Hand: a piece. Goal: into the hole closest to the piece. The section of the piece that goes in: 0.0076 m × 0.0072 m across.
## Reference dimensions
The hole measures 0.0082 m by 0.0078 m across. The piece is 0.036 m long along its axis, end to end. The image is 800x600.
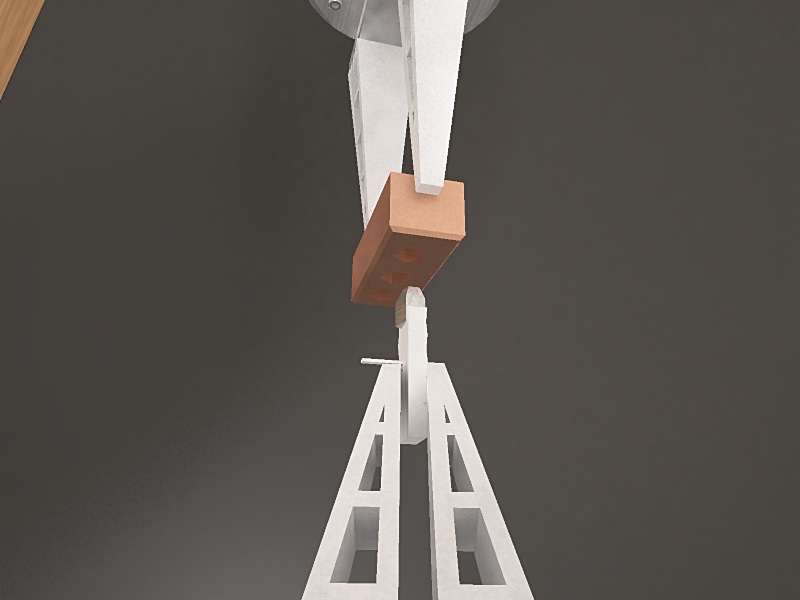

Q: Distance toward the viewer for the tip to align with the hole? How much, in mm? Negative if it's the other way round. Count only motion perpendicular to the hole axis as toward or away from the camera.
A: -4.0
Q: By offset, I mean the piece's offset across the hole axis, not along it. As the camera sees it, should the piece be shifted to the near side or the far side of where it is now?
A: the far side
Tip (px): [412, 289]
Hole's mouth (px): [409, 255]
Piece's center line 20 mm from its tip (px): [412, 369]
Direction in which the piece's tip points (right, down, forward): [0.00, -0.92, 0.38]
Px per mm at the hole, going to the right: 3.9
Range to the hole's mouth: 15.6 cm
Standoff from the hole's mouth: 11.2 mm
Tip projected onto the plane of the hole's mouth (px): [412, 248]
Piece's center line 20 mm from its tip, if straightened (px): [411, 369]
